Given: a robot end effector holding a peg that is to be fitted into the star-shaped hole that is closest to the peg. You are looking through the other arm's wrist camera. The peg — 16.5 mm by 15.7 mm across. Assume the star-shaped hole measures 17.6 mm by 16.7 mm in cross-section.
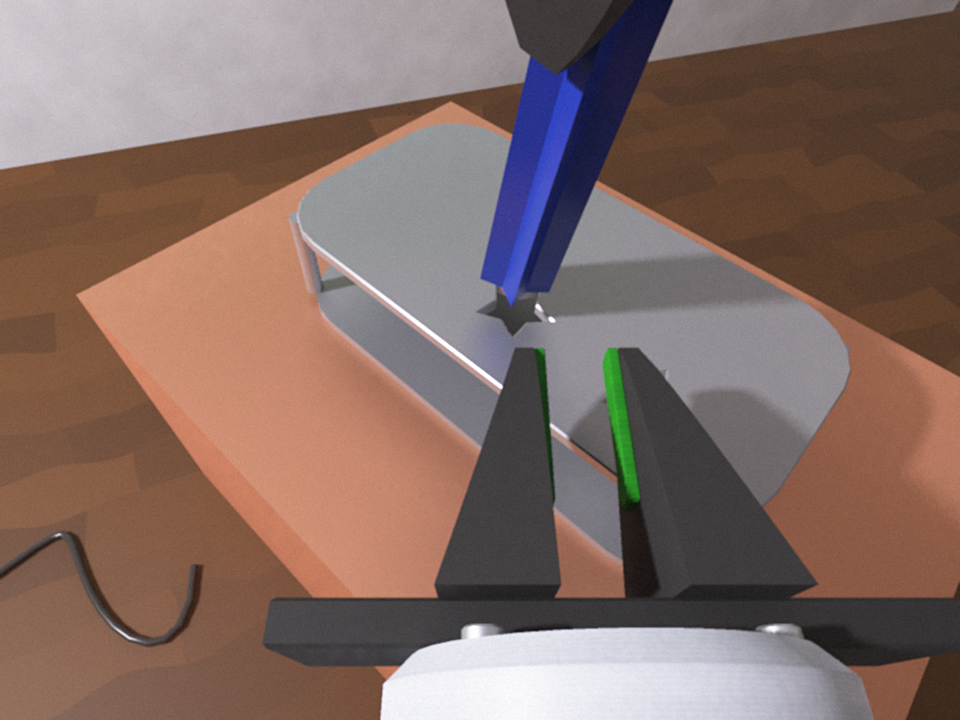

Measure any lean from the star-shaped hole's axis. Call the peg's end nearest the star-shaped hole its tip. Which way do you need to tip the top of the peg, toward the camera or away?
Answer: away

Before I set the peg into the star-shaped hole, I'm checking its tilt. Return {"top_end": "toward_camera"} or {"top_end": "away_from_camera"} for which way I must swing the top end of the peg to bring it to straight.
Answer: {"top_end": "away_from_camera"}

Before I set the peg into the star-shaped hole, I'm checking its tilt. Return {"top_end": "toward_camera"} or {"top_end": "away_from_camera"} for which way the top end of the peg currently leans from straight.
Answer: {"top_end": "toward_camera"}

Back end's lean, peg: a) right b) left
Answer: a

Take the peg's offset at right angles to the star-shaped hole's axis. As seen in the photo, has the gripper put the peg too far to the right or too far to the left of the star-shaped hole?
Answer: It has put it too far to the left.

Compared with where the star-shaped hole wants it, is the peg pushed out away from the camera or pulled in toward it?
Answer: Pushed out

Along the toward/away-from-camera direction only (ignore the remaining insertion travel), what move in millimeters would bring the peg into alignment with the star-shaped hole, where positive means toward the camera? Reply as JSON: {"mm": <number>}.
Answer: {"mm": 3}

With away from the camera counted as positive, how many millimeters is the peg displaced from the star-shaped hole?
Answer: 3 mm
